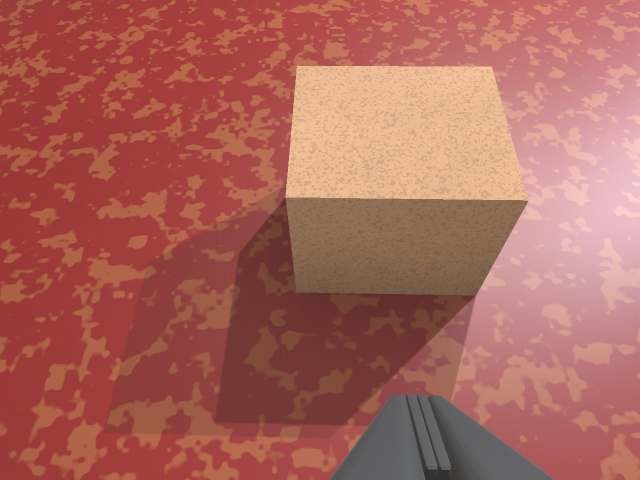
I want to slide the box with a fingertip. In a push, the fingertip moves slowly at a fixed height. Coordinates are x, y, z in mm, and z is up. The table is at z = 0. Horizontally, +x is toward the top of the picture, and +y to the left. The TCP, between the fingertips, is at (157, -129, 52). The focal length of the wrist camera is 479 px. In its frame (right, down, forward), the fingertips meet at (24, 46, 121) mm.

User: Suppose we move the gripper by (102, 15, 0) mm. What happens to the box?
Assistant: It slides, and turns clockwise by about 30° (seen from above).
